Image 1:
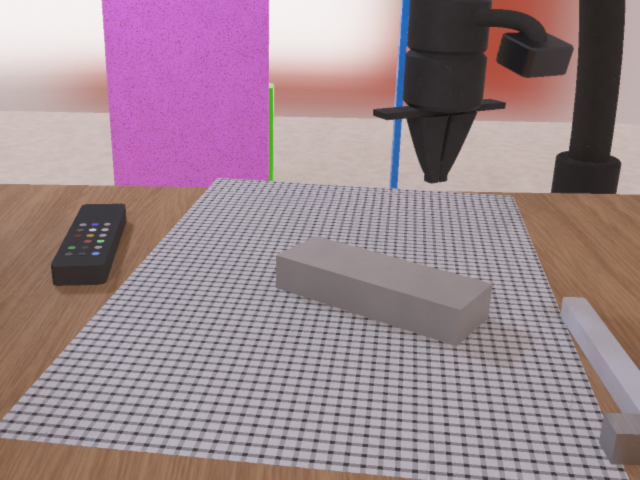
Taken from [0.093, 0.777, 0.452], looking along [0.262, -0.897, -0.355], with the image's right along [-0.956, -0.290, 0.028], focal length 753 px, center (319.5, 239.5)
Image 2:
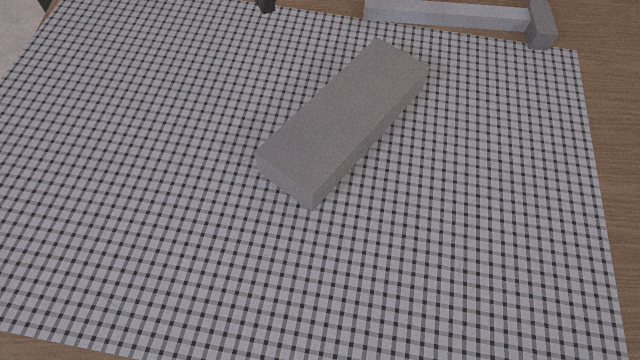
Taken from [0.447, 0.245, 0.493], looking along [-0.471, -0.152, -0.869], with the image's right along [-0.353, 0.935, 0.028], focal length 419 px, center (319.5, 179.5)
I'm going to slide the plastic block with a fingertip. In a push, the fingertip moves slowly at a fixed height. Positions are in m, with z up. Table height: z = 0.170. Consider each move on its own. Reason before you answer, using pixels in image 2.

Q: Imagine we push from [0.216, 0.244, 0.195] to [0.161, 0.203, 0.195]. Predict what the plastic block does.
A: Center of mass: [347, 117]
Path: [401, 134] to [375, 77]
Looking along the push, its line passes 0.038 m right of the center of mass.
Pushing on the right turns it counterclockwise.
Answer: It slides, and turns counterclockwise by about 25° (seen from above).

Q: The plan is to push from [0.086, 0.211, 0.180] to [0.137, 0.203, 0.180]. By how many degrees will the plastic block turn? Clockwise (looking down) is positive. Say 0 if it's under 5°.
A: Center of mass: [347, 117]
Path: [401, 41] to [380, 72]
The line of the push goes through the center of mass.
That leaves almost no lever to turn it.
Answer: 0

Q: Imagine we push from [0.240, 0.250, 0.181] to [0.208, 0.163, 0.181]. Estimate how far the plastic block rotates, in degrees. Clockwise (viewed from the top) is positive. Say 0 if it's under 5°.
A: Center of mass: [347, 117]
Path: [398, 167] to [318, 111]
Looking along the push, its line passes 0.009 m left of the center of mass.
Pushing on the left turns it clockwise.
Answer: 32

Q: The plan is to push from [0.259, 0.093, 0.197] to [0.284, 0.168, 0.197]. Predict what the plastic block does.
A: Center of mass: [347, 117]
Path: [223, 118] to [291, 167]
Looking along the push, its line passes 0.078 m right of the center of mass.
Pushing on the right turns it counterclockwise.
Answer: It slides, and turns counterclockwise by about 20° (seen from above).

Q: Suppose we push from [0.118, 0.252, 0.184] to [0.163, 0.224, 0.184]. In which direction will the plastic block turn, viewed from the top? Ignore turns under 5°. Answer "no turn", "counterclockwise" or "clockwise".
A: Center of mass: [347, 117]
Path: [433, 69] to [394, 93]
Looking along the push, its line passes 0.003 m left of the center of mass.
That leaves almost no lever to turn it.
Answer: no turn

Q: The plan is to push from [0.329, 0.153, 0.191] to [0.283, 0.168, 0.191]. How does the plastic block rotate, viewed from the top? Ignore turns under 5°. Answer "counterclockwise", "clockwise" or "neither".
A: Center of mass: [347, 117]
Path: [252, 211] to [292, 171]
The line of the push goes through the center of mass.
That leaves almost no lever to turn it.
Answer: neither

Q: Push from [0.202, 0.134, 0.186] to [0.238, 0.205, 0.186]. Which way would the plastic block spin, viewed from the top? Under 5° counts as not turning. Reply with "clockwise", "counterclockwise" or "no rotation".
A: Center of mass: [347, 117]
Path: [291, 93] to [350, 146]
Looking along the push, its line passes 0.020 m right of the center of mass.
Pushing on the right turns it counterclockwise.
Answer: counterclockwise
